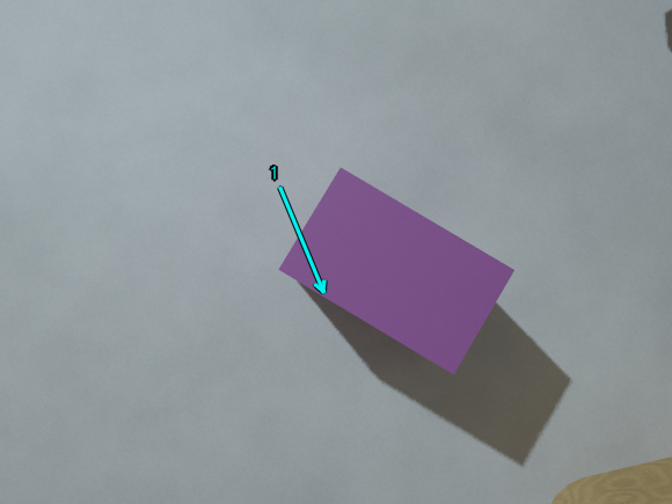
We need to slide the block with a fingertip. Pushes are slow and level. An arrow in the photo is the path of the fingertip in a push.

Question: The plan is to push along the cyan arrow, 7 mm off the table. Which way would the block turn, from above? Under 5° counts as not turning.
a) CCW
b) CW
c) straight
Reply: a

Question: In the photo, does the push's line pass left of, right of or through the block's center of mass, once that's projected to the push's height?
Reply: Left of it

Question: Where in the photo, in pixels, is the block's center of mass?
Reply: (389, 275)

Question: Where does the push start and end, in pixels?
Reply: From (280, 188) to (323, 291)
